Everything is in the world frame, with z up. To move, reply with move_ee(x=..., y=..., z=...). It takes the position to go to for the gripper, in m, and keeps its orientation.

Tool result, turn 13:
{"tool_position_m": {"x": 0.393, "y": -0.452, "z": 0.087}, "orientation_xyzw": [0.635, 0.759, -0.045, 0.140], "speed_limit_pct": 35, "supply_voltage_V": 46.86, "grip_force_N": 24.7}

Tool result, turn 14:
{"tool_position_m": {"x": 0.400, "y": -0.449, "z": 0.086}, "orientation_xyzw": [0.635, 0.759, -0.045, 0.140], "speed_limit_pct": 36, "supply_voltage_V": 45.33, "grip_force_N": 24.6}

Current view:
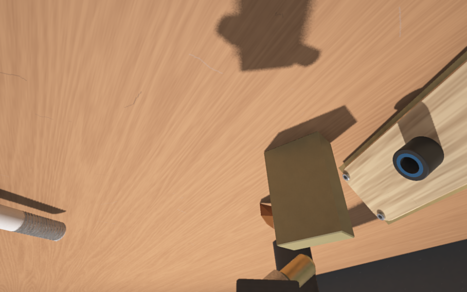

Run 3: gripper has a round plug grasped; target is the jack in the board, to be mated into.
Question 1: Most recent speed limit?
36%
